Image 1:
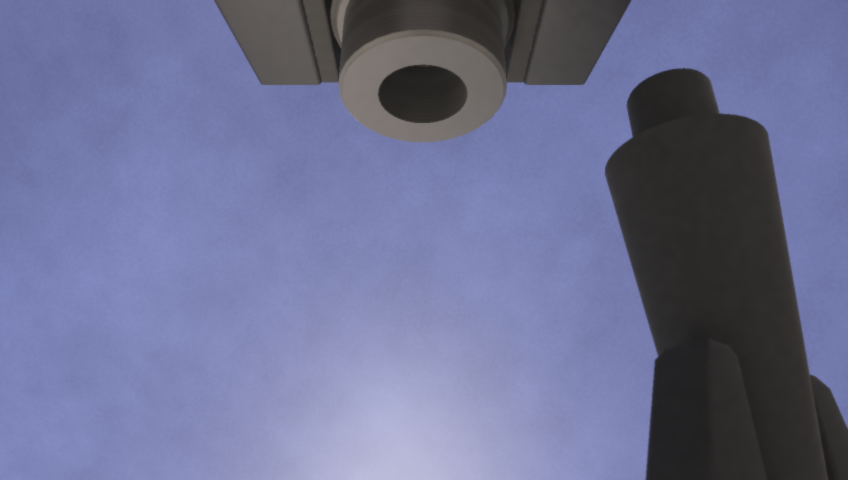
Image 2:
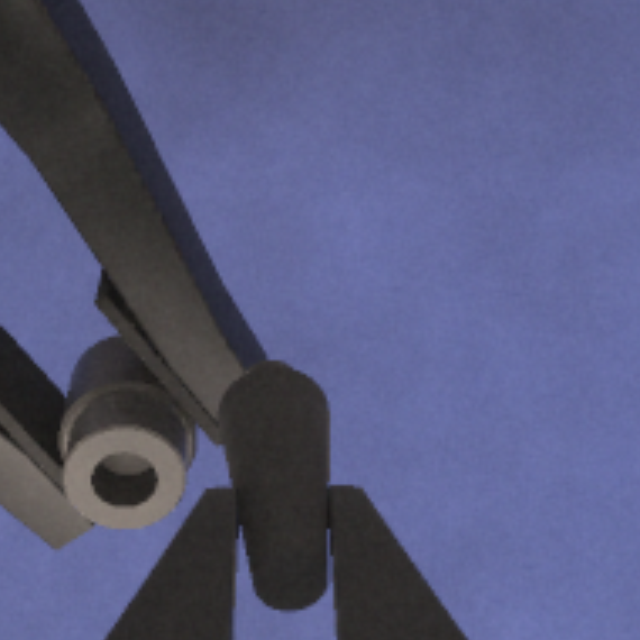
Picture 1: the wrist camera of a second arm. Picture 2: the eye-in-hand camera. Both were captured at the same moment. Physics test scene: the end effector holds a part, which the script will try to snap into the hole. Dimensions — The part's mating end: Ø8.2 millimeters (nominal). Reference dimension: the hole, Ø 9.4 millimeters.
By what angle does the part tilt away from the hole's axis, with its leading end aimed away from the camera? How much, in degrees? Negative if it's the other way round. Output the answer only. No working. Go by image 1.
0
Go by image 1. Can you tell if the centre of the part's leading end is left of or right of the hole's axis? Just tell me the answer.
right
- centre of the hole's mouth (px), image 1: (422, 96)
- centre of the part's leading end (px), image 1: (667, 94)
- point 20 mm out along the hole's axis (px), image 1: (422, 272)
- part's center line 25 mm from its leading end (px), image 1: (722, 327)
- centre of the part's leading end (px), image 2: (270, 384)
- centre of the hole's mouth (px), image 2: (124, 480)
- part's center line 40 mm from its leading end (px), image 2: (290, 573)
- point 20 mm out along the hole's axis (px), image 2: (114, 571)
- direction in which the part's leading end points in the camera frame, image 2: [-0.08, -0.39, 0.92]
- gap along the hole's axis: 0.1 mm
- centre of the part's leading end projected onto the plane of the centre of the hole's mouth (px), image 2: (270, 383)
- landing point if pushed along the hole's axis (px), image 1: (667, 93)
